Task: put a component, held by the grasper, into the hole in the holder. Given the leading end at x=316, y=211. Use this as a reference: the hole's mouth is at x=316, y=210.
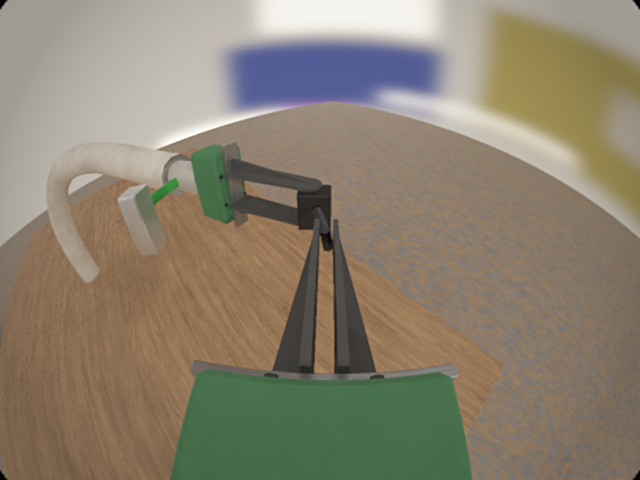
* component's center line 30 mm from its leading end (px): x=324, y=232
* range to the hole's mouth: 20.7 cm
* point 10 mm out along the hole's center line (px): x=316, y=216
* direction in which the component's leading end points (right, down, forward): [-0.19, -0.58, 0.80]
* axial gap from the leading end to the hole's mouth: 12.8 mm
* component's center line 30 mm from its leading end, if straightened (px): x=315, y=233

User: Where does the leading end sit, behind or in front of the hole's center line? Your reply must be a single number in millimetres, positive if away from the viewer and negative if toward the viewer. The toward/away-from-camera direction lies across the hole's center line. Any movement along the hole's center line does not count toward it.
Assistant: -6.7

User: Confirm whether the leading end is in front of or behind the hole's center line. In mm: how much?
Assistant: in front, 6.7 mm

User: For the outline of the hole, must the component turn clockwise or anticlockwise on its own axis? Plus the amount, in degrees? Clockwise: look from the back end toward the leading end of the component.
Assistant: Can't tell exactly from this view: somewhere between 14° clockwise and 14° anticlockwise. I'd look again from closer, or from another side.
